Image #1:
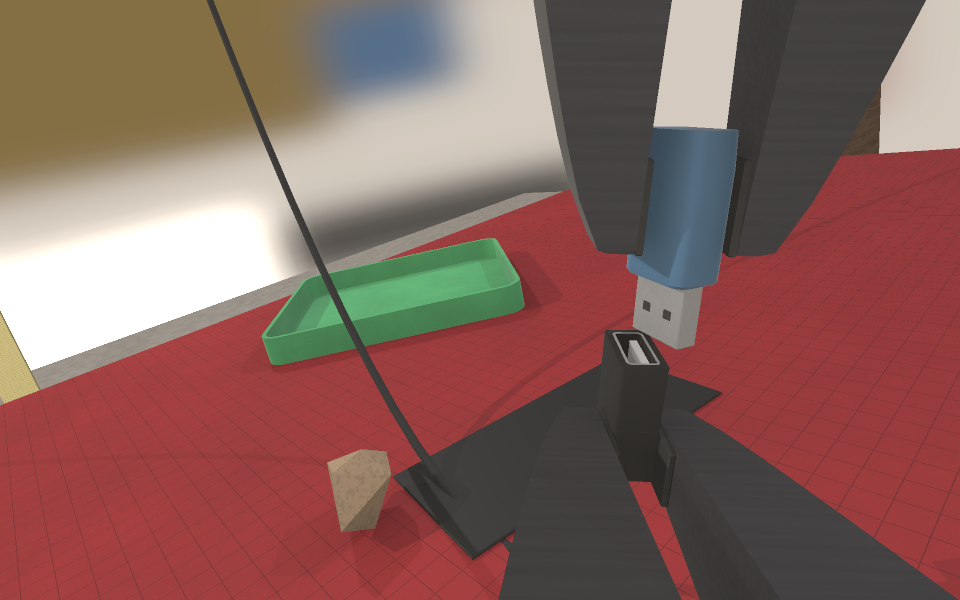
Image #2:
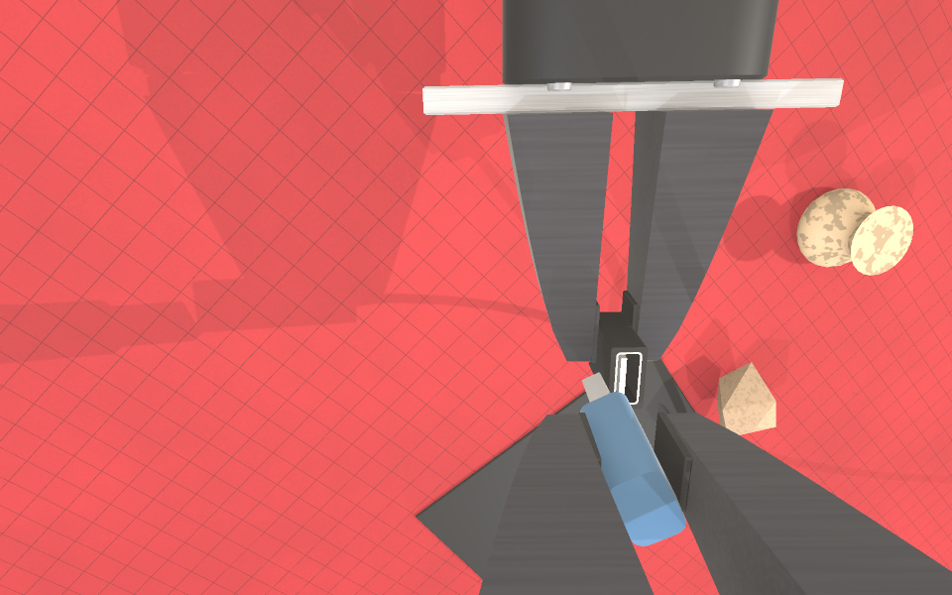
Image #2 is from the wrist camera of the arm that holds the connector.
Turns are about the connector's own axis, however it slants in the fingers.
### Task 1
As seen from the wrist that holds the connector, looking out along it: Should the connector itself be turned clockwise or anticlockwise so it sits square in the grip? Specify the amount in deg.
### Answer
clockwise, 27°

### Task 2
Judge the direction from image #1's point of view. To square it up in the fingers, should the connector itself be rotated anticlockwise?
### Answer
no
